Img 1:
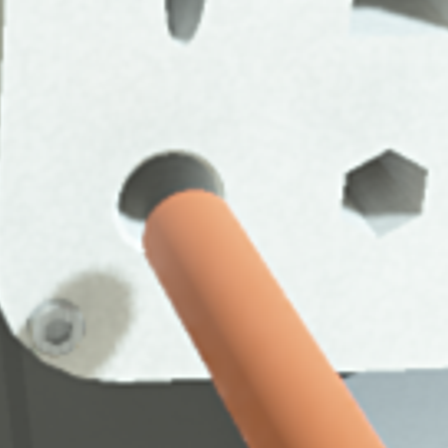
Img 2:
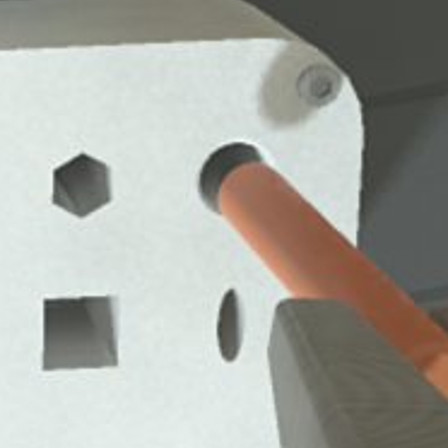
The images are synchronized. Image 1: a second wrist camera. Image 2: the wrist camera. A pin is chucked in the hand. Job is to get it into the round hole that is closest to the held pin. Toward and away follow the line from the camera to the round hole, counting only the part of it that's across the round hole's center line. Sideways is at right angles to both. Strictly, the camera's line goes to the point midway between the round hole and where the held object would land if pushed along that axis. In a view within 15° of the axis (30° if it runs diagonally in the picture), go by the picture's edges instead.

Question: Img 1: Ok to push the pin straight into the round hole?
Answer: Yes. It's lined up and straight, so slide it straight in.
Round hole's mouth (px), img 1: (168, 203)
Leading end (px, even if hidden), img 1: (187, 232)
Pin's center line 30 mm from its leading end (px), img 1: (284, 395)
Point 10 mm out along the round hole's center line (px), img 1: (196, 250)
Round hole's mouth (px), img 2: (236, 178)
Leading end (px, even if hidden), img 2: (250, 194)
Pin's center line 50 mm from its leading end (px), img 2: (390, 342)
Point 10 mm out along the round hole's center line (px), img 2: (258, 201)
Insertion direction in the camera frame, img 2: [-0.04, -0.35, 0.94]
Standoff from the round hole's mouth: 6.6 mm
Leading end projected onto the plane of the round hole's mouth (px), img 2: (236, 179)
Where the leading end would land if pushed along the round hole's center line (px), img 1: (169, 201)
